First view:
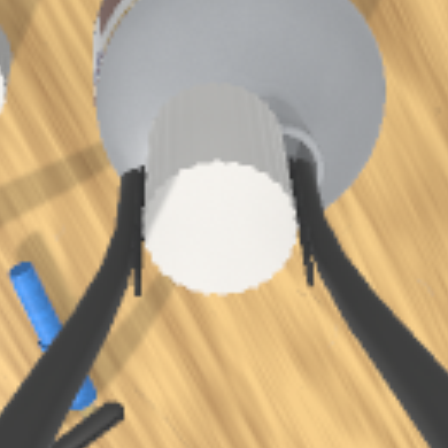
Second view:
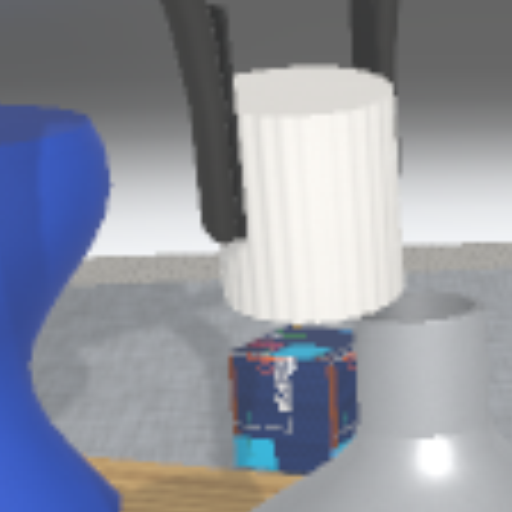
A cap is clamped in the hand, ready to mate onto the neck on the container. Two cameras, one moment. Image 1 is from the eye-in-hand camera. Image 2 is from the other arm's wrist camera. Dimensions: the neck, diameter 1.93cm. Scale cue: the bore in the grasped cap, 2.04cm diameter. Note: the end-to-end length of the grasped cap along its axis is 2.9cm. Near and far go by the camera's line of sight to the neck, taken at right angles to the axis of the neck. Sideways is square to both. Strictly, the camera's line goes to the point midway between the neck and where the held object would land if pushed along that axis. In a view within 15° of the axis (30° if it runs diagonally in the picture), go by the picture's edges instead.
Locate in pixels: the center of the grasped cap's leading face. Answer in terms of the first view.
[215, 142]

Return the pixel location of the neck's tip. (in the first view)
[276, 172]

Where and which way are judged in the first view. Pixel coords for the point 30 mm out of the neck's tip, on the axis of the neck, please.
[311, 245]

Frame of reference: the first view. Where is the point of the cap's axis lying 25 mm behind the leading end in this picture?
[219, 216]

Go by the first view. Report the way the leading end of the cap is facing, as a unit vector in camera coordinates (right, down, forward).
[0.02, -0.33, 0.94]

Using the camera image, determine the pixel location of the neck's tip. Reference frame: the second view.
[419, 305]

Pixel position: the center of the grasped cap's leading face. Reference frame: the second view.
[314, 289]

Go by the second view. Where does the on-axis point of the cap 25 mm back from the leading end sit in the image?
[301, 119]

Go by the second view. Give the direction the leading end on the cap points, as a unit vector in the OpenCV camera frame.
[-0.02, 0.90, 0.43]

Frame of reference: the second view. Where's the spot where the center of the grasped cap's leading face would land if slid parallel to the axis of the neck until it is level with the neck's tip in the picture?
[316, 312]

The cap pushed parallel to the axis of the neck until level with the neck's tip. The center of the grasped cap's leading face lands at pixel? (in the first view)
[212, 136]

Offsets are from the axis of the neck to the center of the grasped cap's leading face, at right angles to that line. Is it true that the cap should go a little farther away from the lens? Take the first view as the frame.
Yes

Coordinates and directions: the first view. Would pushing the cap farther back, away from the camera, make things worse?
No

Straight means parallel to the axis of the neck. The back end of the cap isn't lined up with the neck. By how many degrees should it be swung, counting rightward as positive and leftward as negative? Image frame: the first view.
+8°

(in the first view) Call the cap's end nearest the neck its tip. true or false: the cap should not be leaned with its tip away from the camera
false

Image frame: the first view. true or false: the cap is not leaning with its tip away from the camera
true

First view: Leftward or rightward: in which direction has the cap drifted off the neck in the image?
Leftward

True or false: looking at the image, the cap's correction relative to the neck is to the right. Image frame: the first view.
True

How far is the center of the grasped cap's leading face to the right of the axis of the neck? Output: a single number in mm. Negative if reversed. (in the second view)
-15

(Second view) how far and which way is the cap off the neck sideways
15 mm left
